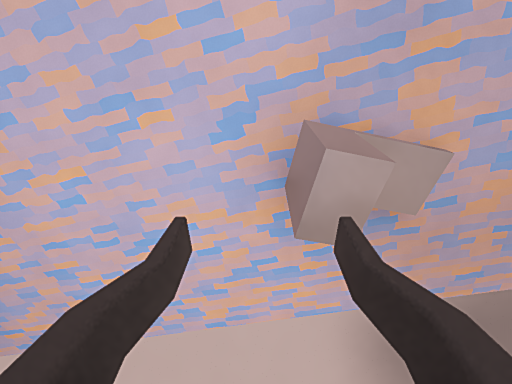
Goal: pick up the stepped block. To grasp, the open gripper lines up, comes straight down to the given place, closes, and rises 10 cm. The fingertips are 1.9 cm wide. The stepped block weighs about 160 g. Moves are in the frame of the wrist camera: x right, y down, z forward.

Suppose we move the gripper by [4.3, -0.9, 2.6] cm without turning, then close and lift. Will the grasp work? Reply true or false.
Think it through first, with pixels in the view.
Open fingertips: [284, 208] and [400, 208]
Their height above the table: 7.2 cm
Way in: clear.
Between the pads: nothing. They close 0.4 cm short of it.
Answer: false

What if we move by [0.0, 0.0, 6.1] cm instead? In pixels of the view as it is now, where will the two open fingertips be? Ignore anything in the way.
[214, 218] and [305, 218]

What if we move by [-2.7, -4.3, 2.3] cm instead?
[150, 143] and [267, 142]

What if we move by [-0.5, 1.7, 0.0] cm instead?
[177, 274] and [324, 275]

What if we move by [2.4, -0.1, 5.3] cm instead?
[249, 218] and [344, 218]

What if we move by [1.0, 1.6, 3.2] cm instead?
[224, 252] and [335, 253]

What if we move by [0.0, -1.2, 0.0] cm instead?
[189, 206] and [336, 205]

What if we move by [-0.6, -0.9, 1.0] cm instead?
[183, 211] and [315, 211]

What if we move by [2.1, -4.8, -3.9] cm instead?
[228, 73] and [474, 69]
